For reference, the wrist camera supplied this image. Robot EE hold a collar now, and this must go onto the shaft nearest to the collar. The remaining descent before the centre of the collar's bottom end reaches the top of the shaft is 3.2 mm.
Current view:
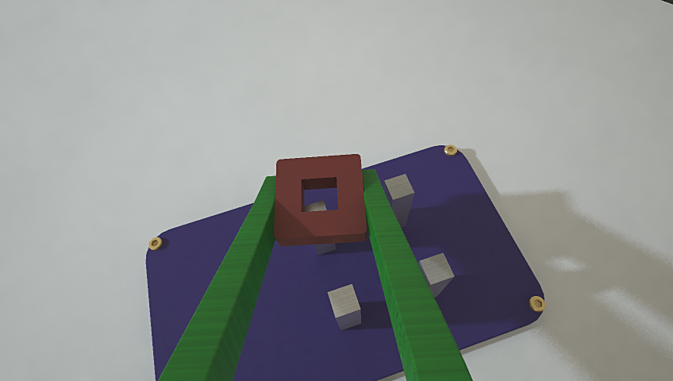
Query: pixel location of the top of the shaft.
(315, 213)
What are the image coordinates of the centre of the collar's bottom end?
(321, 204)
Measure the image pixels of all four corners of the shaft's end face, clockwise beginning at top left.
(301, 207), (323, 200), (330, 220), (307, 227)
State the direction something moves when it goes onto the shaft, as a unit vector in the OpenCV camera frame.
[0.06, 0.45, 0.89]
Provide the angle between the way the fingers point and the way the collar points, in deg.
63°
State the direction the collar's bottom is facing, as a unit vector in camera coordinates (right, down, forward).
[0.06, 0.45, 0.89]
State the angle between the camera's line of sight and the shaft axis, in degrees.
24°
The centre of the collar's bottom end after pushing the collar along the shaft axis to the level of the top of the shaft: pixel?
(322, 208)
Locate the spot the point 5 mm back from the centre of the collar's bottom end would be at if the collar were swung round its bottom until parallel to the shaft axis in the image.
(320, 197)
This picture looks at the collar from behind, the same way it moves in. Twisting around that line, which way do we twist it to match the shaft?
Counterclockwise.
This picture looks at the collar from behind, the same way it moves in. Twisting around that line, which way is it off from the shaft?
Clockwise.
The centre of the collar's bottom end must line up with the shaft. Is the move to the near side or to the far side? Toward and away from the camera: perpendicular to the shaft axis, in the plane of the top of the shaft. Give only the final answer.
near side
